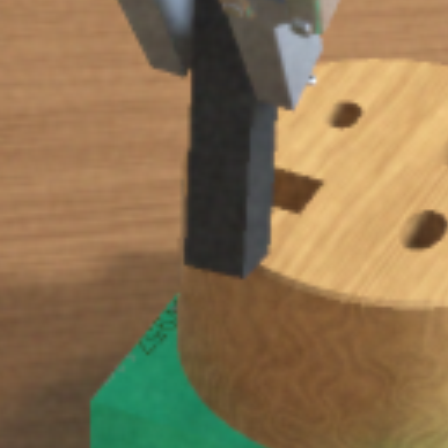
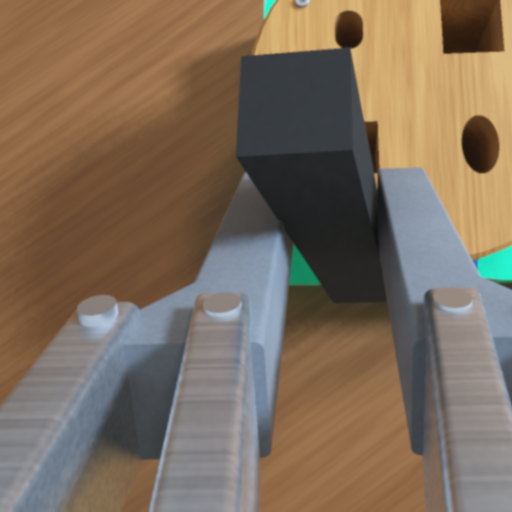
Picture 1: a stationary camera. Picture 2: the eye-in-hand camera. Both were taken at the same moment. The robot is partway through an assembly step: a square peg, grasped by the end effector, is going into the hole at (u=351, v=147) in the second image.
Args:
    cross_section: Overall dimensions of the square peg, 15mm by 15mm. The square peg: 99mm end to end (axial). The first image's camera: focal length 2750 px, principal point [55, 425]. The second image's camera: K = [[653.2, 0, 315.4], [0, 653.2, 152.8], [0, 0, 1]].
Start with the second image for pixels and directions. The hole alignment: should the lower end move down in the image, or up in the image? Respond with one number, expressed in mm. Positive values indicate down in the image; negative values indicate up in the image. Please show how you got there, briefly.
Lower end at [361, 274], hole at [351, 147]
Gap along the axis ≈ 3.0 mm
Pushed straight in, it lands at [361, 274]
Its miss has a component of 127.2 px down in the image
Scale that way ≈ 3.57 px/mm
Offset = 127.2 / 3.57 = 35.6 mm
Answer: -35.6
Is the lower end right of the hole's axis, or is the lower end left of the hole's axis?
right
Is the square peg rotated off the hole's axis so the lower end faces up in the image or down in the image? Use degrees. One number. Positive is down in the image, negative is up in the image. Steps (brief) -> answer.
Lower end at [361, 274]
50 mm back along its center line: [338, 217]
If it were straight, that would be at [359, 263]
The difference has a component of 47.0 px up in the image
At about 5.12 px/mm, that's 47.0 / 5.12 = 9.2 mm
Its tail end leans asin(9.2 / 50) = 11° that way, so its lower end points down in the image
Answer: +11
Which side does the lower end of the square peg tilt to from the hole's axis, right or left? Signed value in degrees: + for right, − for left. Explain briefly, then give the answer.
Lower end at [361, 274]
50 mm back along its center line: [338, 217]
If it were straight, that would be at [359, 263]
The difference has a component of 20.5 px left
At about 5.11 px/mm, that's 20.5 / 5.11 = 4.0 mm
Its tail end leans asin(4.0 / 50) = 5° that way, so its lower end points right
Answer: +5
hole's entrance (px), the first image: [283, 189]
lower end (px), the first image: [226, 260]
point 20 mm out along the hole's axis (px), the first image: [287, 120]
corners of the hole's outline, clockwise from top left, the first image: [267, 164], [325, 181], [299, 214], [241, 197]
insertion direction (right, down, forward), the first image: [0.01, 0.76, 0.65]
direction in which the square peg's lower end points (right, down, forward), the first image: [-0.01, 0.87, 0.49]
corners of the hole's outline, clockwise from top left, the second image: [324, 122], [377, 120], [379, 173], [325, 174]
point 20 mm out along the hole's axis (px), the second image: [350, 129]
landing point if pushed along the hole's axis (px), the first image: [226, 270]
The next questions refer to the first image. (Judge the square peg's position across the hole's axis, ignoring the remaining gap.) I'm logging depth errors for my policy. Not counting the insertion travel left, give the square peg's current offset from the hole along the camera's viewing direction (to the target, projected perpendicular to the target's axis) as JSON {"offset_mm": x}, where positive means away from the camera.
{"offset_mm": -33.5}
